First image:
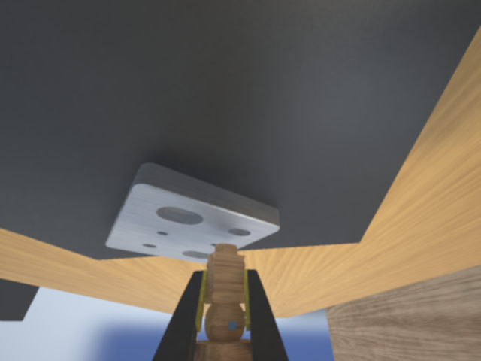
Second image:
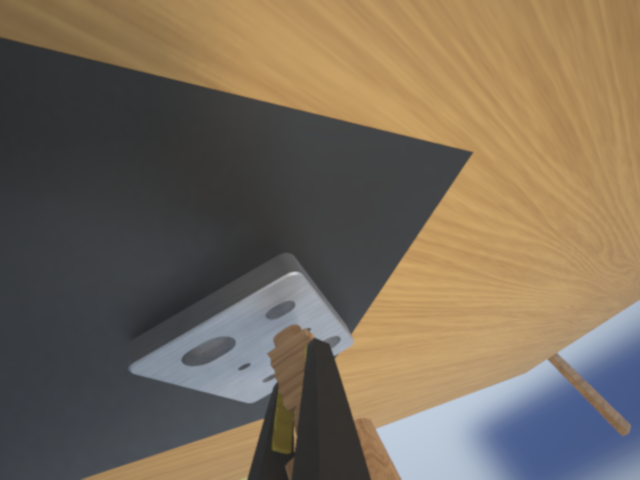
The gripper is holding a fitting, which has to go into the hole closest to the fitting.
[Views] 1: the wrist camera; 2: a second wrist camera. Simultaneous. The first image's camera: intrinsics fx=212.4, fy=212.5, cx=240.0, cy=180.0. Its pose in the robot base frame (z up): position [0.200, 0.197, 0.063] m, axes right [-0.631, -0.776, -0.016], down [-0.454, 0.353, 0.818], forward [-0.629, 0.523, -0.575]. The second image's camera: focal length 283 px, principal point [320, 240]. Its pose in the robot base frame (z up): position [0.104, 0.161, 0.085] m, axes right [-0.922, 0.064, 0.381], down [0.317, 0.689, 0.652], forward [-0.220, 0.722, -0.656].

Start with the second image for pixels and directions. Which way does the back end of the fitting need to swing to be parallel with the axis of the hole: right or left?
Left
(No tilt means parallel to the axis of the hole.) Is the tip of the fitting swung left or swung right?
It's swung left.
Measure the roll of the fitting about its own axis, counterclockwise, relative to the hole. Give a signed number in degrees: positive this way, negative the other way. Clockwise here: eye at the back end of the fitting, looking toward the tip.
2.6
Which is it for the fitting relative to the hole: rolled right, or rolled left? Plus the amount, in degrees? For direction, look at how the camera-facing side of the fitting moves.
2.6° left
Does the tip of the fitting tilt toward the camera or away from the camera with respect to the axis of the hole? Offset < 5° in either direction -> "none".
none
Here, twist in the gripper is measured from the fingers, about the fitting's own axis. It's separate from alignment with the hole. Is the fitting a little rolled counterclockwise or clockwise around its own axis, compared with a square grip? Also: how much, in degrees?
31.4° clockwise
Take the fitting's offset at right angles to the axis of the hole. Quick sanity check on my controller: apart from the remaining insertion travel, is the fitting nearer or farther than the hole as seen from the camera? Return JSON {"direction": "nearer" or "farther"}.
{"direction": "farther"}
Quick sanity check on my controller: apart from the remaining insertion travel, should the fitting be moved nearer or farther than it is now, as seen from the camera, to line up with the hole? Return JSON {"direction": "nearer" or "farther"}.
{"direction": "nearer"}
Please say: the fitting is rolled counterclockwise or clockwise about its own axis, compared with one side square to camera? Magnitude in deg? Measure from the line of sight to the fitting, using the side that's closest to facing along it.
17.5° counterclockwise
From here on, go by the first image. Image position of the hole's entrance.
[239, 232]
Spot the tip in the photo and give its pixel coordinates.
[226, 246]
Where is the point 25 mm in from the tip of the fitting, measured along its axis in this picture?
[225, 290]
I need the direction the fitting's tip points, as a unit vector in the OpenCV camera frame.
[-0.02, -0.83, 0.55]
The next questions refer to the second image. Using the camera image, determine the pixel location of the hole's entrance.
[280, 310]
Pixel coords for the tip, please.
[286, 333]
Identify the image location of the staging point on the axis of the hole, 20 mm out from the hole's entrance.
[294, 348]
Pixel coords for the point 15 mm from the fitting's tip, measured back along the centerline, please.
[298, 361]
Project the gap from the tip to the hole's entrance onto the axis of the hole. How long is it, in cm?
0.69 cm
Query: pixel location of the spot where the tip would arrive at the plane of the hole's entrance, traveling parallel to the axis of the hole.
[282, 321]
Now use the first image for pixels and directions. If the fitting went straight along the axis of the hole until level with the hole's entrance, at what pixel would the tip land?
[226, 235]
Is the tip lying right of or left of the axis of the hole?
Left
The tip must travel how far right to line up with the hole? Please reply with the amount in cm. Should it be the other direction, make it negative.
0.80
